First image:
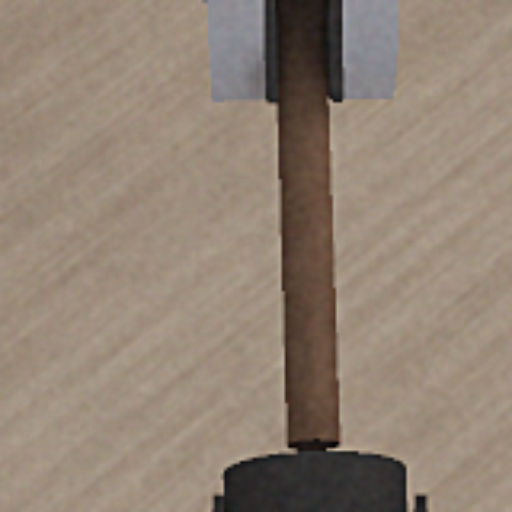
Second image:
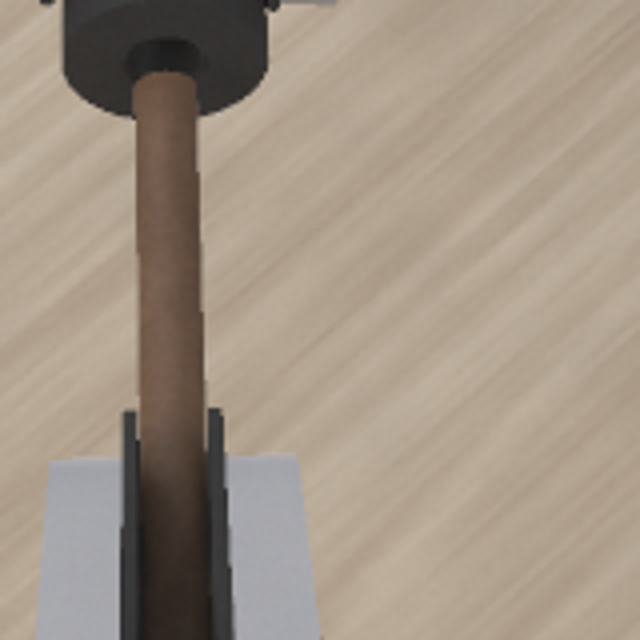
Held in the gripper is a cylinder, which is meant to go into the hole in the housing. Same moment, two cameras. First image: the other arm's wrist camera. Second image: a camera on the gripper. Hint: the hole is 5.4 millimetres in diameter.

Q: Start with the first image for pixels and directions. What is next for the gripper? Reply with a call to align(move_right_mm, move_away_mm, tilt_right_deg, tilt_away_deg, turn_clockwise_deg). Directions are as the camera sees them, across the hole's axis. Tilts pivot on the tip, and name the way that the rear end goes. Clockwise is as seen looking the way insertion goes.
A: align(0.0, 0.0, 0, 0, 0)

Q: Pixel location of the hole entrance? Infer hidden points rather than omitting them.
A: (314, 471)

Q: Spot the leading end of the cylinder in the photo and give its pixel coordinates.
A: (313, 445)

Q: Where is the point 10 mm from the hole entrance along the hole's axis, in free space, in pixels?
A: (310, 352)

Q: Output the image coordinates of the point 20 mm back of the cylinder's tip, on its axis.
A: (306, 212)

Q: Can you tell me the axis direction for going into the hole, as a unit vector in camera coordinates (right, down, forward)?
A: [0.03, 0.98, -0.19]

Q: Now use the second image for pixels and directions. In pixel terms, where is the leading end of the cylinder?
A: (165, 89)

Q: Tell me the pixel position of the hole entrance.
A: (165, 63)

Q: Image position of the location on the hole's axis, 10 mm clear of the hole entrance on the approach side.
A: (167, 184)

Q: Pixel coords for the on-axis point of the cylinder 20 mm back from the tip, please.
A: (171, 340)

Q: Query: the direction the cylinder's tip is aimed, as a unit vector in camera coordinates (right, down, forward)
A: [-0.02, -0.92, 0.40]

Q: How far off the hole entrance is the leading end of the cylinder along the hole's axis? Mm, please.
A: 2.2 mm

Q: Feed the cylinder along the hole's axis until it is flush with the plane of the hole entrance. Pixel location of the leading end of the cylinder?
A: (165, 63)

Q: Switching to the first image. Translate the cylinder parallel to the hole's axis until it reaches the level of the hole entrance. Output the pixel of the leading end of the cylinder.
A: (314, 471)
